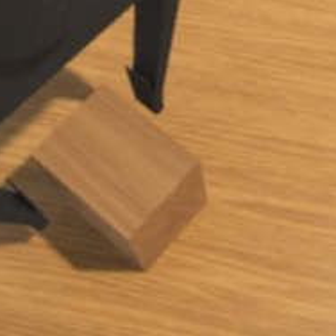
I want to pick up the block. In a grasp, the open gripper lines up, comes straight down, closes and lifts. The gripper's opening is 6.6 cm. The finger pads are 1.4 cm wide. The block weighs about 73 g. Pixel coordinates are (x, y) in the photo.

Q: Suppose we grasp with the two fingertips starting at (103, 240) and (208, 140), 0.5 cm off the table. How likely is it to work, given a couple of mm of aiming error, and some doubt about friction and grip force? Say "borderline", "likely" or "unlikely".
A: borderline
